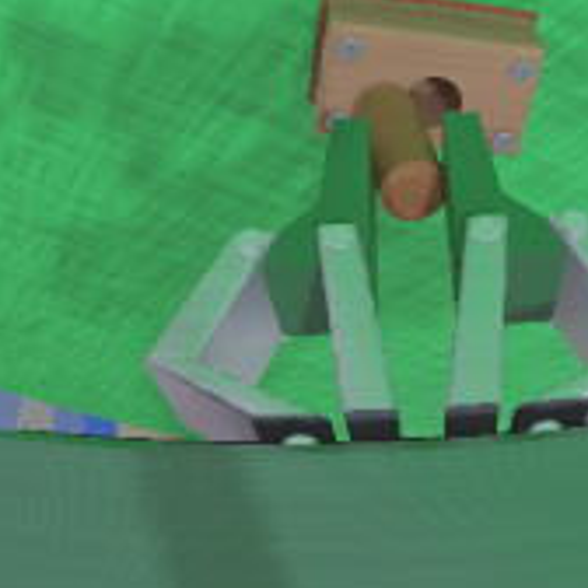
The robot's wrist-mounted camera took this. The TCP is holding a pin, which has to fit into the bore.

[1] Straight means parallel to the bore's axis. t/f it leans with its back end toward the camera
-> true
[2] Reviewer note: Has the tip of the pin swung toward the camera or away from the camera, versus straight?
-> The tip has swung 2.8° away from the camera.
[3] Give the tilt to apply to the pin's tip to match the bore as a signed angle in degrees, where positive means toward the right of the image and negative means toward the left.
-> +7.0°
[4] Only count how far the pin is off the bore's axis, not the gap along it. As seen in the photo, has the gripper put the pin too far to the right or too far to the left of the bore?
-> It has put it too far to the left.
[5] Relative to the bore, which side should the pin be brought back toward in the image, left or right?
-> Right
